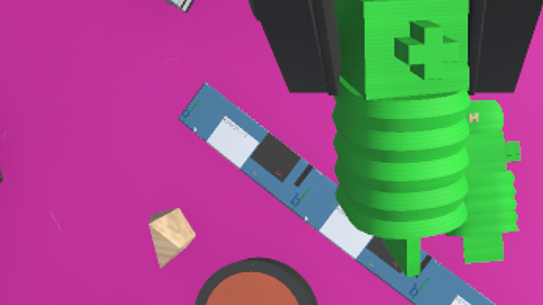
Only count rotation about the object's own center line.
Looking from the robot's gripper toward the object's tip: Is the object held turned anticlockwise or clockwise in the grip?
anticlockwise

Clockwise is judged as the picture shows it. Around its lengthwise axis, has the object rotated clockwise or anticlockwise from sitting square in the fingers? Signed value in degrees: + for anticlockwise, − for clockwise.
20

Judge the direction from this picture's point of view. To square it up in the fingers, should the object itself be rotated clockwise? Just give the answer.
yes
